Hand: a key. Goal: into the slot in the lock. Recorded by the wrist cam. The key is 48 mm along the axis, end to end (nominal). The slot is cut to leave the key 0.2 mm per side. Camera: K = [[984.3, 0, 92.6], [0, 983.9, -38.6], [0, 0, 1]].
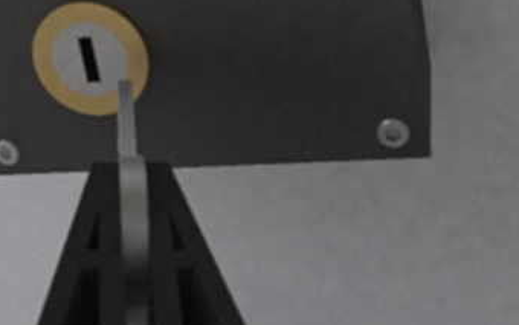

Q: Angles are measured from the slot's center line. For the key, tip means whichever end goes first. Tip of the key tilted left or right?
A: Left
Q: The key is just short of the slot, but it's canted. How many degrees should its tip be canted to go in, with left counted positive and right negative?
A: -18°
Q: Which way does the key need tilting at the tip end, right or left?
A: Right
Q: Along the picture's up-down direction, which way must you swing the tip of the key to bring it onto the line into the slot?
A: Downward
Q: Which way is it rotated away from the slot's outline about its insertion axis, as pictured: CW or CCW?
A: CW
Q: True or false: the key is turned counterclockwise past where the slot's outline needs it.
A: False
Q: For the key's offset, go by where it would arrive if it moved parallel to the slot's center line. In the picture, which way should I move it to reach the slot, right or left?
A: left
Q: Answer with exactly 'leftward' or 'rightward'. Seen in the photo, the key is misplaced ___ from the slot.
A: rightward
